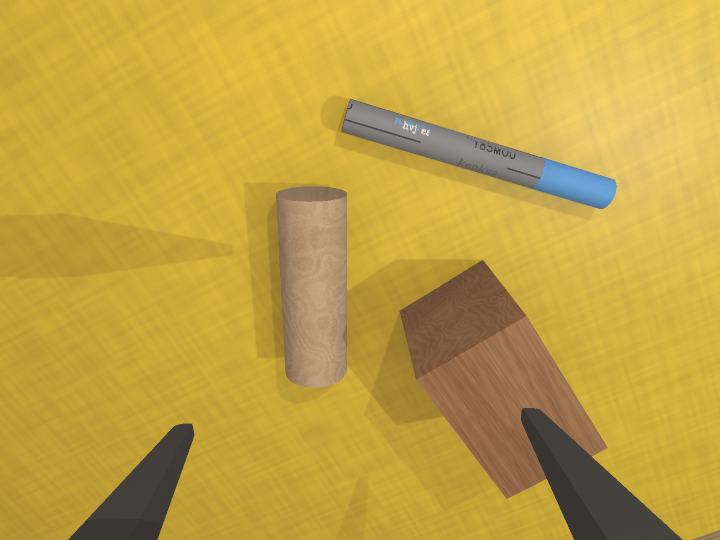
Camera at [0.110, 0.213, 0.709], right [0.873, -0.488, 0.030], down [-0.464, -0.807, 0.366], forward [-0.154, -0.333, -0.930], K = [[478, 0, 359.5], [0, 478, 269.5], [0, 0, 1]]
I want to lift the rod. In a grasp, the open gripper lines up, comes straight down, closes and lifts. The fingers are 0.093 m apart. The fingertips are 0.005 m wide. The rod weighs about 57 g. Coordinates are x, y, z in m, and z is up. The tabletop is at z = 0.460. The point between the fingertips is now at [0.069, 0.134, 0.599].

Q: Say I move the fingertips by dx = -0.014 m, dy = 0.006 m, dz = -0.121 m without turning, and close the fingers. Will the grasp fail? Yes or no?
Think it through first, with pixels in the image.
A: Open fingertips: [232, 273] and [412, 266]
Their height above the table: 0.018 m
Way in: clear.
The fingers overlap it by 0.017 m from their tips.
Width at the pads: 0.034 m
Once gripped, the pads press on it about 5° from head-on.
Weight: about 57 g
Center of mass: [314, 287], 0.010 m horizontally from the middle of where it's gripped
The pads can hold that.
Answer: No
